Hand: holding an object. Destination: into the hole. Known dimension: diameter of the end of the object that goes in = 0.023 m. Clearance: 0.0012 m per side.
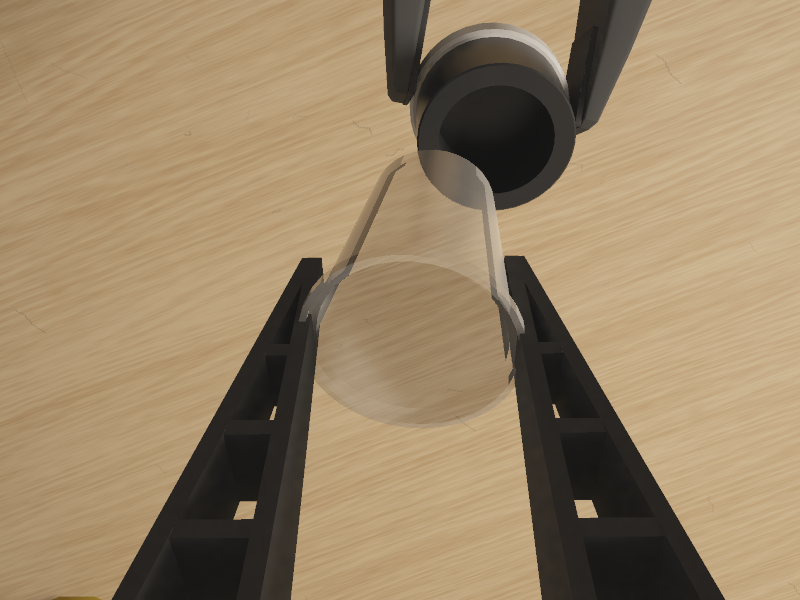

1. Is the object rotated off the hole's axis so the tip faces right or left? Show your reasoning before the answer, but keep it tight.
Tip at [433, 204]
30 mm back along its center line: [417, 302]
If it were straight, that would be at [438, 295]
The difference has a component of 21.3 px left
At about 6.26 px/mm, that's 21.3 / 6.26 = 3.4 mm
Its tail end leans asin(3.4 / 30) = 7° that way, so its tip points right
Answer: right

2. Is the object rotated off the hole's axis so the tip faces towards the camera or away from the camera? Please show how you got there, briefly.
Tip at [433, 204]
30 mm back along its center line: [417, 302]
If it were straight, that would be at [438, 295]
The difference has a component of 4.3 px away from the camera
At about 5.12 px/mm, that's 4.3 / 5.12 = 0.8 mm
Its tail end leans asin(0.8 / 30) = 2° that way, so its tip points towards the camera
Answer: towards
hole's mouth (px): [496, 141]
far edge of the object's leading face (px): [441, 253]
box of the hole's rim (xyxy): [438, 85, 554, 193]
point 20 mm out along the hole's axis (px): [505, 184]
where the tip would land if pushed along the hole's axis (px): [429, 142]
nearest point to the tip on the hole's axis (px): [509, 203]
